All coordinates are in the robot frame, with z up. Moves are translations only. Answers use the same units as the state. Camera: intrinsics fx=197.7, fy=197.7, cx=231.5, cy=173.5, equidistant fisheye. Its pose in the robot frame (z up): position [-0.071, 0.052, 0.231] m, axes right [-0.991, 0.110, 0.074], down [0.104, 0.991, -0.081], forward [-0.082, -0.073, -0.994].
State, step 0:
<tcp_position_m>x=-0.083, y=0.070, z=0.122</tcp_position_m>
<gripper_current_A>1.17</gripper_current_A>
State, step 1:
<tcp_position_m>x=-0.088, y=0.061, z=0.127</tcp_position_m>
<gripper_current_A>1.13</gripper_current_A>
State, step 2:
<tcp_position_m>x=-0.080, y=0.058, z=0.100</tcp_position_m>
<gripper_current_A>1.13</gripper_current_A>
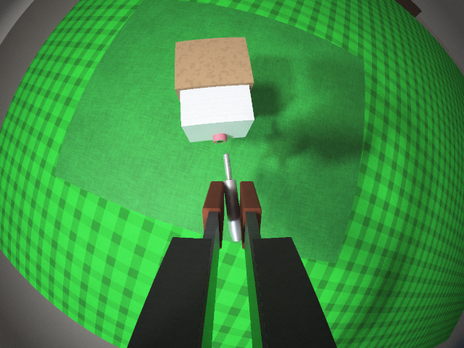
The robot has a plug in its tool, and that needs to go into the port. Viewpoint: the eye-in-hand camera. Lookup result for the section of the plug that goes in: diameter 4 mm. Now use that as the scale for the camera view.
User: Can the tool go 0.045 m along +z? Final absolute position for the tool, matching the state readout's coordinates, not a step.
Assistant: x=-0.080, y=0.058, z=0.145

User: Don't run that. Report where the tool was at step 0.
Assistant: x=-0.083, y=0.070, z=0.122
